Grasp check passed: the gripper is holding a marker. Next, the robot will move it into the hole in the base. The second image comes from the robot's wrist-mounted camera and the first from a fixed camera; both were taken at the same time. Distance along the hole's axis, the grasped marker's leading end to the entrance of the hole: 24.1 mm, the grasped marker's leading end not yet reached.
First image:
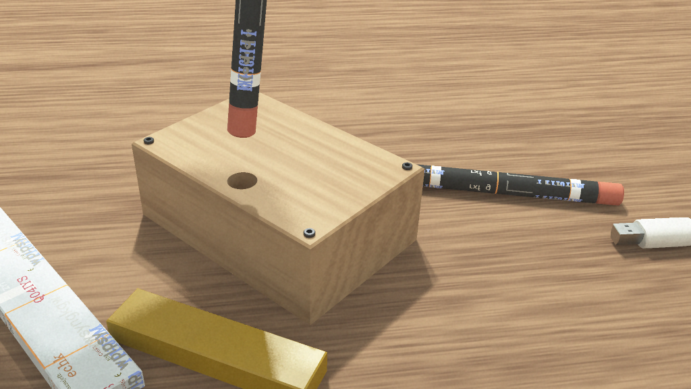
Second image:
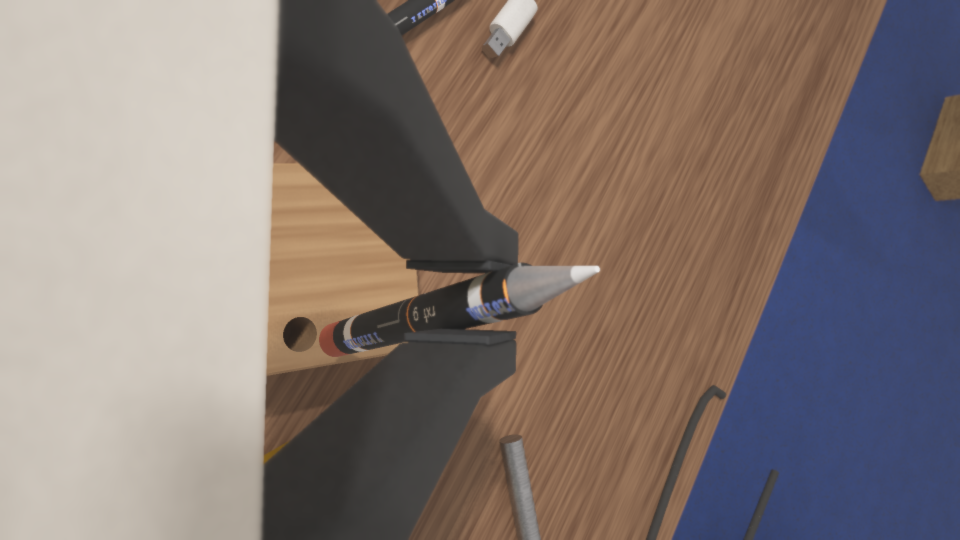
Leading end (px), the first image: (241, 133)
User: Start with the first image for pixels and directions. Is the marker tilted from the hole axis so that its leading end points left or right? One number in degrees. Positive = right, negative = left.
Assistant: -7
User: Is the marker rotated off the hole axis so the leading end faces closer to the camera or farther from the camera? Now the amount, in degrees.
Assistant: Closer, 7 degrees
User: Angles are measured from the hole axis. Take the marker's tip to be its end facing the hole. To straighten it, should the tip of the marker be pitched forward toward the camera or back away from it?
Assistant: The tip should be pitched back away from the camera.
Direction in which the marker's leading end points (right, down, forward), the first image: [-0.14, 0.88, 0.46]
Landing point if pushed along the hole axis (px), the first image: (244, 183)
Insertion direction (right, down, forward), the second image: [-0.58, 0.02, 0.82]
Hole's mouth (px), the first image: (242, 180)
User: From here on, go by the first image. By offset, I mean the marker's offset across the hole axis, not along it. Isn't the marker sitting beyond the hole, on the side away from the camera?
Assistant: No
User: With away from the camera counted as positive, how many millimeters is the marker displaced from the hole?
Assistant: -2.2 mm
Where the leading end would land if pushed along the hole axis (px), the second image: (306, 336)
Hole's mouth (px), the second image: (300, 334)
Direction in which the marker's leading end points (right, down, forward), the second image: [-0.55, 0.18, 0.81]
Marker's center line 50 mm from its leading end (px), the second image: (405, 321)
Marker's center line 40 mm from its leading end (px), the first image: (248, 32)
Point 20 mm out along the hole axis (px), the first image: (239, 139)
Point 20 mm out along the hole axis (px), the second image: (322, 337)
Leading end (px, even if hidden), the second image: (334, 340)
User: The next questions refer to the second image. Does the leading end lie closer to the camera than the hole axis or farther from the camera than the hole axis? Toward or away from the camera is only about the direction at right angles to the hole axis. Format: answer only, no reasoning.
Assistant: Farther
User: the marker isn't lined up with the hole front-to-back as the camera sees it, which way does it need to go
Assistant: forward, toward the camera
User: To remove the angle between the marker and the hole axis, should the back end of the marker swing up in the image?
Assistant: No
